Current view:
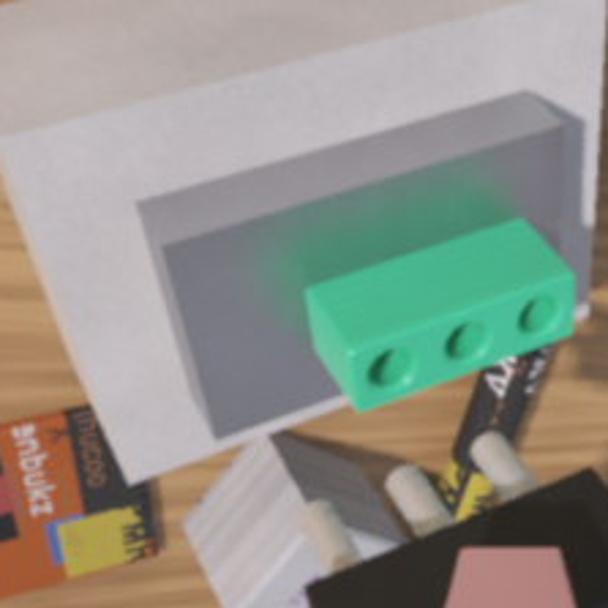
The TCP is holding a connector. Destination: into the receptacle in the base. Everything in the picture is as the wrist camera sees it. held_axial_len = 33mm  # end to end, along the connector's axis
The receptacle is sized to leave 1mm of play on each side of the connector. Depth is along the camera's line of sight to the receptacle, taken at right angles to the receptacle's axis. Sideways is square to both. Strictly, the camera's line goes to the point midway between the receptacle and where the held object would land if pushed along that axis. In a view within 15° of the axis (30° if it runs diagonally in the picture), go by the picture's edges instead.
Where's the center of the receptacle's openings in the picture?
(468, 343)
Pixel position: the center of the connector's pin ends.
(403, 479)
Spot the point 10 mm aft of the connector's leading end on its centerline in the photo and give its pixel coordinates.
(438, 532)
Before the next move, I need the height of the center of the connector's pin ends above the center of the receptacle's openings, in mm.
22.1 mm
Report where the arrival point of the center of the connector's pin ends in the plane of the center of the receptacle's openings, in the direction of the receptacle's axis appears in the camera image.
(333, 374)
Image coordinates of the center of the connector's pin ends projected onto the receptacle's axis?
(544, 440)
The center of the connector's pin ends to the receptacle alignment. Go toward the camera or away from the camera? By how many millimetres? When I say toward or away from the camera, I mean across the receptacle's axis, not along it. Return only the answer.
Away, 10.9 mm
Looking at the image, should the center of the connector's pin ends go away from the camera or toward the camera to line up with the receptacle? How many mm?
Away, 10.9 mm
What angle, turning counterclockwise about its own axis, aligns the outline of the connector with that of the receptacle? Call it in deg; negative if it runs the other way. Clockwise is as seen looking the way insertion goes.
0
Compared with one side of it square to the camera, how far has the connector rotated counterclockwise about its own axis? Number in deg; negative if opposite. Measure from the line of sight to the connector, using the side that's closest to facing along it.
-18
